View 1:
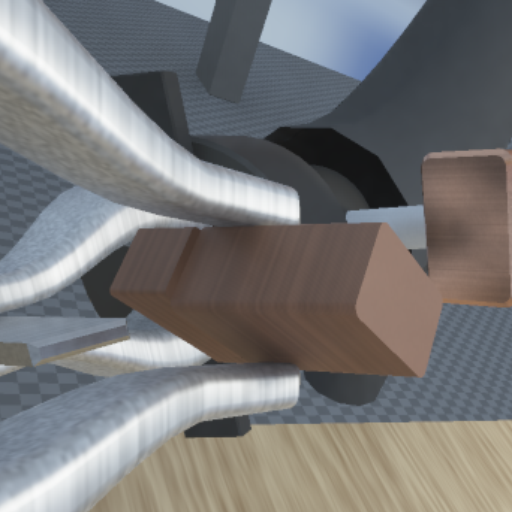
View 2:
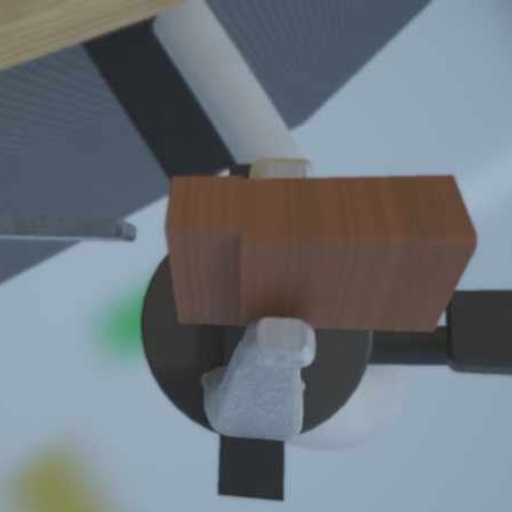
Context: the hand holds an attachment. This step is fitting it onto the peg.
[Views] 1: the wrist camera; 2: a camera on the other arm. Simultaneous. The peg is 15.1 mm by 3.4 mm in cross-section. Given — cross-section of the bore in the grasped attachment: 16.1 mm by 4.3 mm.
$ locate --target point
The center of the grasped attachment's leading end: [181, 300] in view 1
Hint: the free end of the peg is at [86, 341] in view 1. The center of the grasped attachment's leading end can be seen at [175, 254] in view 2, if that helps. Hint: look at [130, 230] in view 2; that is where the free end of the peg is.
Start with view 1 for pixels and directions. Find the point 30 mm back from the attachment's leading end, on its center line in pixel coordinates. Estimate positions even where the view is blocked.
[352, 303]
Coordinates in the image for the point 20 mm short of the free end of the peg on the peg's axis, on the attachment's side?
[190, 344]
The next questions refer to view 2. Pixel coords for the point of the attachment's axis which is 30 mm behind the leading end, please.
[381, 256]
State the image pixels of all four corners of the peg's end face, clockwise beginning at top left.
[122, 222], [136, 228], [136, 237], [122, 233]
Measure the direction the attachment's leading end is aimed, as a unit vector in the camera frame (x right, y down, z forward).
[-0.98, -0.01, 0.18]
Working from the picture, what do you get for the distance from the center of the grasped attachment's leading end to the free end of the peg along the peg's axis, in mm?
9.1 mm
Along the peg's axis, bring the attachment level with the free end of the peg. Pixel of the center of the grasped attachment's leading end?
[117, 252]
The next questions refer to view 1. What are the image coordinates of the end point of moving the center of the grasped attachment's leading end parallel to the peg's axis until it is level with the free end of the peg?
[138, 299]
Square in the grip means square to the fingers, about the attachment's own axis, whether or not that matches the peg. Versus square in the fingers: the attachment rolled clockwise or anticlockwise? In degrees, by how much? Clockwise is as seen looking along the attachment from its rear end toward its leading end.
clockwise, 27 degrees
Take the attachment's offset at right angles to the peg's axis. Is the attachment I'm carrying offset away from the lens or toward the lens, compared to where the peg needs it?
It's offset away from the lens.
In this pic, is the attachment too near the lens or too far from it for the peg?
Too far
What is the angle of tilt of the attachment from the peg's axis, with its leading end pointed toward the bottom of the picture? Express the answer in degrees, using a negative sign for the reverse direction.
-1
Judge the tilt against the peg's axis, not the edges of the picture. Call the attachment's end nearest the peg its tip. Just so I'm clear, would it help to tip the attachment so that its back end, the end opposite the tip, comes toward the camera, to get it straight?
Yes
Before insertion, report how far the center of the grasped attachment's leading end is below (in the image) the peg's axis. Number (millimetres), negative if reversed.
-6.3
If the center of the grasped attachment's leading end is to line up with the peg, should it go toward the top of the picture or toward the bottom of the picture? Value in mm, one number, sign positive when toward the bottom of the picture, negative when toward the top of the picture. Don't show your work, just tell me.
6.3
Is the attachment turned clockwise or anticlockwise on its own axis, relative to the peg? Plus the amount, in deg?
clockwise, 41 degrees
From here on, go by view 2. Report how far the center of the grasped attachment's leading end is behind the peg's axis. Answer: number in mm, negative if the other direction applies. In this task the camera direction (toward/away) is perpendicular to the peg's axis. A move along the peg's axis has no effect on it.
-9.9
